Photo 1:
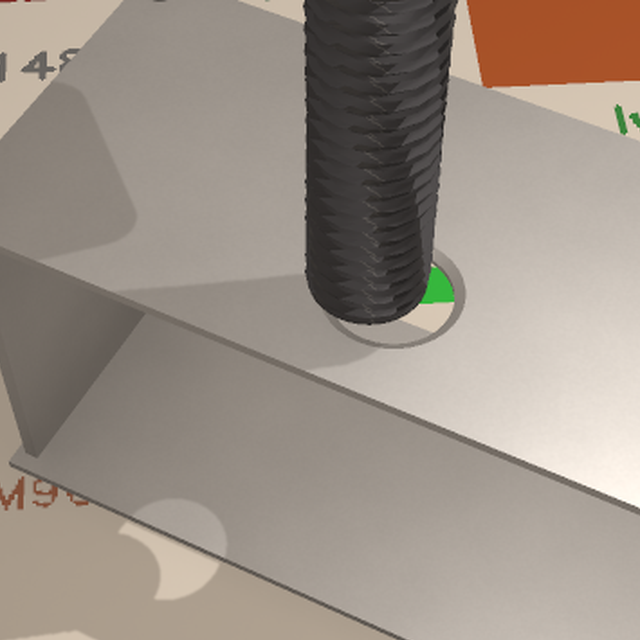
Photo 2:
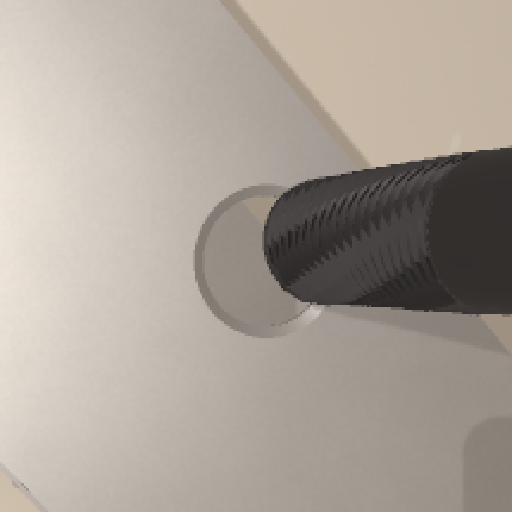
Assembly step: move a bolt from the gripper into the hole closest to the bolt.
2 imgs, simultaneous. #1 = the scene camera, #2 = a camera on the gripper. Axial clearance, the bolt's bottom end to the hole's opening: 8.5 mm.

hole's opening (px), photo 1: (392, 291)
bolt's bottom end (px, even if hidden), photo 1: (367, 279)
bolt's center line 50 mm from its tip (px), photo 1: (379, 27)
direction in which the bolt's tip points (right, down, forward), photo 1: [-0.02, 0.51, 0.86]
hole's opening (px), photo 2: (268, 261)
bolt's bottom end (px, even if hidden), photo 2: (320, 241)
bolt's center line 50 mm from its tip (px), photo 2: (456, 234)
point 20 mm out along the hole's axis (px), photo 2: (310, 262)
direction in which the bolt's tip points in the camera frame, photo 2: [-0.34, -0.05, 0.94]
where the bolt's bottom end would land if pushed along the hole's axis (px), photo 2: (302, 241)
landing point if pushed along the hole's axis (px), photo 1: (366, 314)

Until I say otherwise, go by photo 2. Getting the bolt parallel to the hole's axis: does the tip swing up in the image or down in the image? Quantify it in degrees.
up, 1°

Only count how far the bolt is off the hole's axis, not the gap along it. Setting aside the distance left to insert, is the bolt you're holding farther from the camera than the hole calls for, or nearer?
Farther

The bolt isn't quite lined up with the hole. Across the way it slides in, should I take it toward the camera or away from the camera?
toward

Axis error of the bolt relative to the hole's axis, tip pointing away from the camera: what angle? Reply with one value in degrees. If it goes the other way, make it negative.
0

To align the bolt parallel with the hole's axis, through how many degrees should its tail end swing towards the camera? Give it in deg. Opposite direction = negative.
0

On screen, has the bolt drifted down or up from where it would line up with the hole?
Up

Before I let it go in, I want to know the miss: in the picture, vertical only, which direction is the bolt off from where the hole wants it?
Up

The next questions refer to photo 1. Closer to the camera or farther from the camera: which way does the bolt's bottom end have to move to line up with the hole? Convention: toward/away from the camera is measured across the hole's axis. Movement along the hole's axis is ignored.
farther

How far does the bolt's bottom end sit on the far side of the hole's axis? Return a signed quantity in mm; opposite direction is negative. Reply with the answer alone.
-5

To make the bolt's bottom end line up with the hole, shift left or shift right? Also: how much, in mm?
right, 4 mm

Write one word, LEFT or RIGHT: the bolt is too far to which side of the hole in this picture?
LEFT
